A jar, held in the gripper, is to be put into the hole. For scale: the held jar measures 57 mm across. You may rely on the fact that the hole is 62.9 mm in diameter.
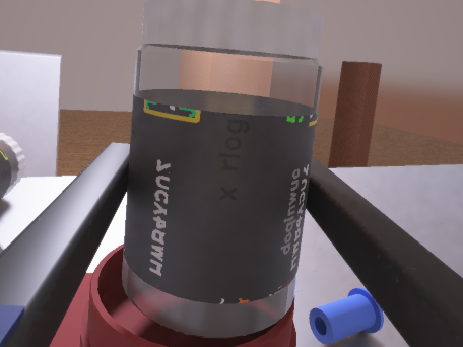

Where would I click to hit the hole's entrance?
(193, 276)
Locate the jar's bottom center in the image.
(207, 278)
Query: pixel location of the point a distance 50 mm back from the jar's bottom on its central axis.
(221, 133)
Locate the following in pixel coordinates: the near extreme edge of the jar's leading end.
(204, 337)
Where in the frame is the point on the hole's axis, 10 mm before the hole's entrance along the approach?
(196, 248)
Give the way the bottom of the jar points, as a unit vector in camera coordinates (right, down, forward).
[-0.09, 0.99, 0.12]
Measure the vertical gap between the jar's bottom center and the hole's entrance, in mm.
0 mm
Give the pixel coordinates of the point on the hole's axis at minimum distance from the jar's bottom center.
(193, 275)
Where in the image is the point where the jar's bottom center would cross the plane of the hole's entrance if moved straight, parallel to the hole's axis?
(207, 278)
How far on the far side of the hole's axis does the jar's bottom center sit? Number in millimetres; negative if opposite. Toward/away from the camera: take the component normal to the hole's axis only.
-1
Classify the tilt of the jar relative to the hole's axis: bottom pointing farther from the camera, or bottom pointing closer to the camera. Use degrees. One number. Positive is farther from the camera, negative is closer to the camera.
0
